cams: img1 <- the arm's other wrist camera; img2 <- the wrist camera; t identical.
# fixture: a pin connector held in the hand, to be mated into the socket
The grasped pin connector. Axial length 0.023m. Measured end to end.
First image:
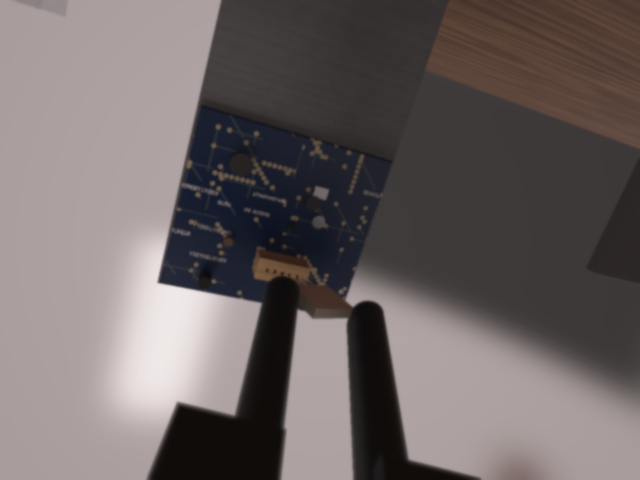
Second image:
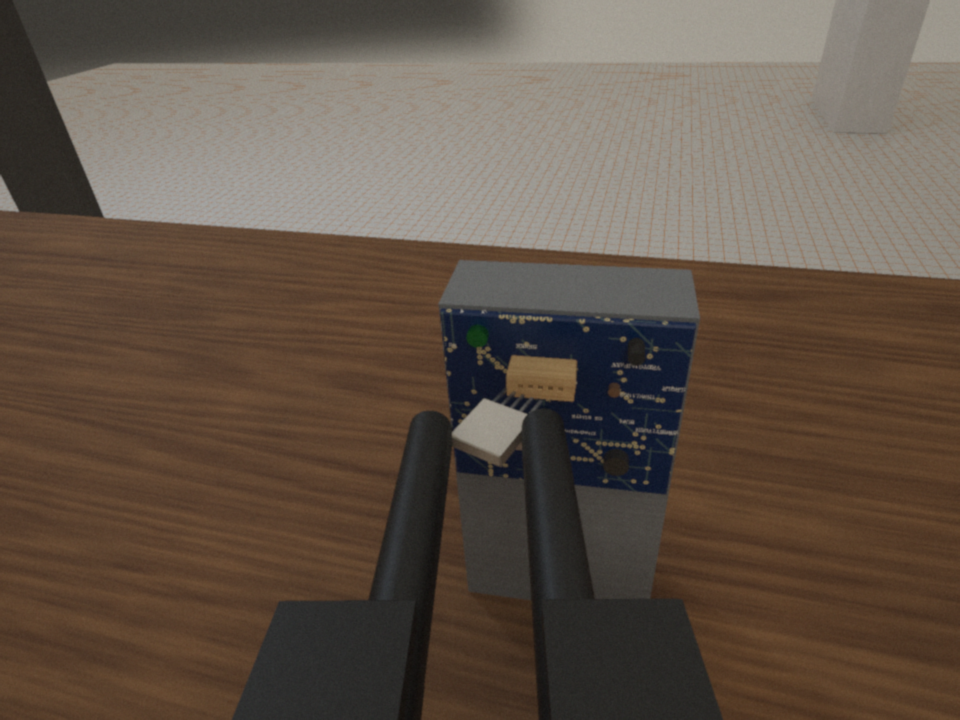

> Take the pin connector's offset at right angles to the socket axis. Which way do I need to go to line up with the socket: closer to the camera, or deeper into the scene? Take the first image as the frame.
Closer to the camera.

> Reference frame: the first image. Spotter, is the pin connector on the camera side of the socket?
No

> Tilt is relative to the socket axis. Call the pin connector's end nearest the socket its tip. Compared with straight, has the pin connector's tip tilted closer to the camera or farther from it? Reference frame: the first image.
Closer to the camera.

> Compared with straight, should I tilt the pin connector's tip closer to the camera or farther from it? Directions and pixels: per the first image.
Farther from the camera.

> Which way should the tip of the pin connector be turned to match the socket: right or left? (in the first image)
Right

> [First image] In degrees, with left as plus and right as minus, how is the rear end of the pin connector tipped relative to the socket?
-18°

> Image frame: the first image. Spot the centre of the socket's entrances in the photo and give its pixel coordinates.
(282, 273)

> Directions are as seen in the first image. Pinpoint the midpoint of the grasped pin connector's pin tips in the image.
(295, 279)

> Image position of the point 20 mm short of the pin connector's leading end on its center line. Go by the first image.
(329, 309)

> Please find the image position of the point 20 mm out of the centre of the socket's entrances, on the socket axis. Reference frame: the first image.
(290, 300)

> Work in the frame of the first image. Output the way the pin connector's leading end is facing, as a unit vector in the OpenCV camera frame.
[-0.53, -0.37, 0.76]

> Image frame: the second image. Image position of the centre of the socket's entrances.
(540, 387)

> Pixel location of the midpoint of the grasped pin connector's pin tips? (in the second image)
(523, 395)

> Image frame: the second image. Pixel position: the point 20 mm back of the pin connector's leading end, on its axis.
(480, 444)

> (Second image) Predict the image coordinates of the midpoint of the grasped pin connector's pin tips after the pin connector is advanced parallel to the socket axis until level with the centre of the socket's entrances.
(525, 387)

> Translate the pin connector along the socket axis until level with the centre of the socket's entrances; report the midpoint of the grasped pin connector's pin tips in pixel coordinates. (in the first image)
(294, 275)

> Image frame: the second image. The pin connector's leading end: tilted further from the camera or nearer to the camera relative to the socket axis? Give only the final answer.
Nearer

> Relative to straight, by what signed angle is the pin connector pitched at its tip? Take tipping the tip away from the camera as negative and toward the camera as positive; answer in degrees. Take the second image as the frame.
+4°

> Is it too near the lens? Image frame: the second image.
No

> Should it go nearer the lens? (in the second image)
Yes
